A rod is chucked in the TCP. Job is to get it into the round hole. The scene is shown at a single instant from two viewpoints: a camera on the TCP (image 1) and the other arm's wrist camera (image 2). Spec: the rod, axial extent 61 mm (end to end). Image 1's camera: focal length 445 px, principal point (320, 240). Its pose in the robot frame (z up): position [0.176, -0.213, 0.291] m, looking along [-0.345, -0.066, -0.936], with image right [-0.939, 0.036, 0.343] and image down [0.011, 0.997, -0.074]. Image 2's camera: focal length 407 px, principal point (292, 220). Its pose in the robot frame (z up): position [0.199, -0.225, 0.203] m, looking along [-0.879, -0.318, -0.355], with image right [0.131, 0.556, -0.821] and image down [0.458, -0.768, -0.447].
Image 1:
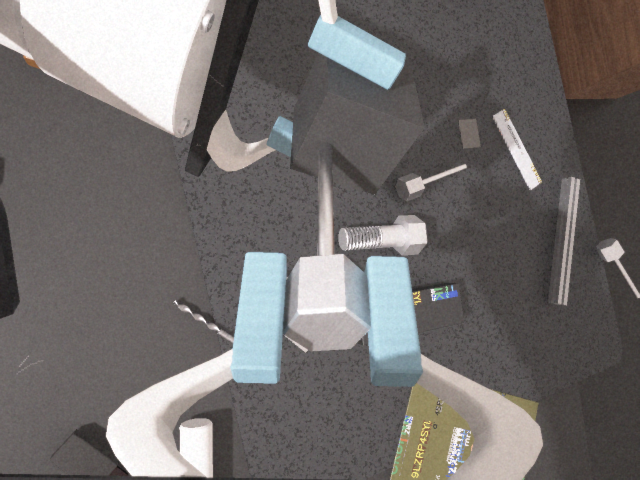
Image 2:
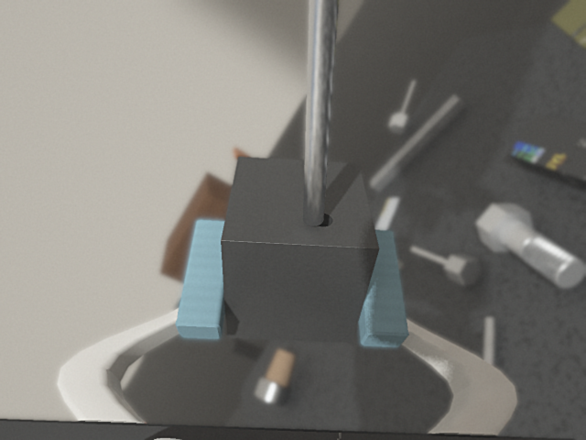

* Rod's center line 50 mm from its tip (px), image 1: (326, 289)
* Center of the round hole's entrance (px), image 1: (325, 152)
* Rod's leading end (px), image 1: (325, 148)
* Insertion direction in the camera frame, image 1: [0.01, -0.79, 0.61]
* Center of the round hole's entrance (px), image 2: (322, 219)

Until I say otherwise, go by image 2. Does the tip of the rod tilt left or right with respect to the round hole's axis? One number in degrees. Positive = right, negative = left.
4

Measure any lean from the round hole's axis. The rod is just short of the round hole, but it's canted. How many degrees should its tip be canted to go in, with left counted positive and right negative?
+4°

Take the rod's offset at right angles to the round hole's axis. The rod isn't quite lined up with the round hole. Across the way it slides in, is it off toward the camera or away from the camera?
toward

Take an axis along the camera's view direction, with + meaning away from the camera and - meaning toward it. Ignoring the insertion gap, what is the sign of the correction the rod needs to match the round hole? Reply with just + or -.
+
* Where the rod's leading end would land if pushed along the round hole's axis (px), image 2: (312, 221)
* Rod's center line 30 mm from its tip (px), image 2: (320, 65)
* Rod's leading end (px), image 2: (313, 219)

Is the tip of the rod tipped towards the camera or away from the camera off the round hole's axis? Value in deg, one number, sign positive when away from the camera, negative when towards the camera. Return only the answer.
2
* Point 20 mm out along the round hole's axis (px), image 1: (325, 202)
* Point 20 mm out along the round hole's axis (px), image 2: (336, 128)
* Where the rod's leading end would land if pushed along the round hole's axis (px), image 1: (325, 147)

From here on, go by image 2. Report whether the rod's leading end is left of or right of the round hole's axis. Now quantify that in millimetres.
Left, 1.8 mm

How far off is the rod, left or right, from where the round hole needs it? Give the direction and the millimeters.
1.8 mm left

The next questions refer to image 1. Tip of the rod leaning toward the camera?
No

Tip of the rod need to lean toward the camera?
Yes
